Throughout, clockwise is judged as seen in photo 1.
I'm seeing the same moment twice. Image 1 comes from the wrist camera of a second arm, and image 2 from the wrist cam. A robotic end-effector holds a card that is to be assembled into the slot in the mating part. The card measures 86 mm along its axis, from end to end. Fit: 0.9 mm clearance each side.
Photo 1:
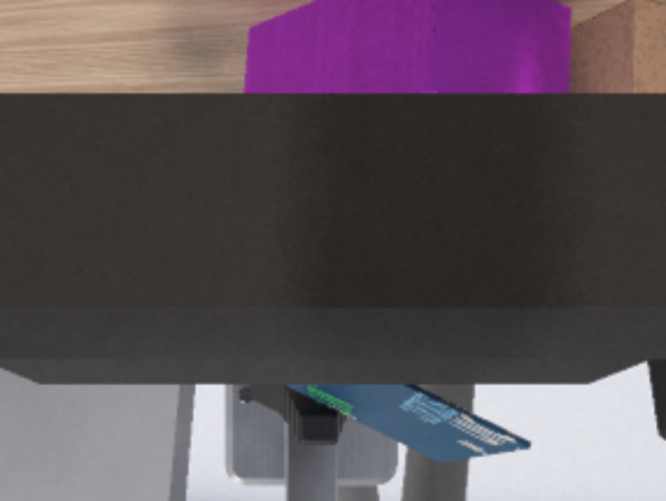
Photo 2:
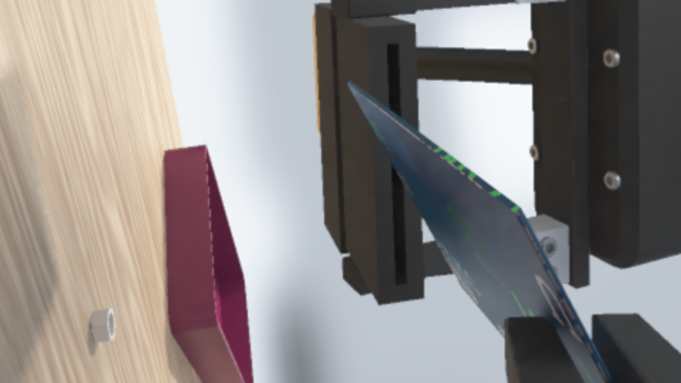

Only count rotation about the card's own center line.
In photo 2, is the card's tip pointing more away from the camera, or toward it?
away

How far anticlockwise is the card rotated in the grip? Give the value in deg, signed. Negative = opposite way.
-26.6
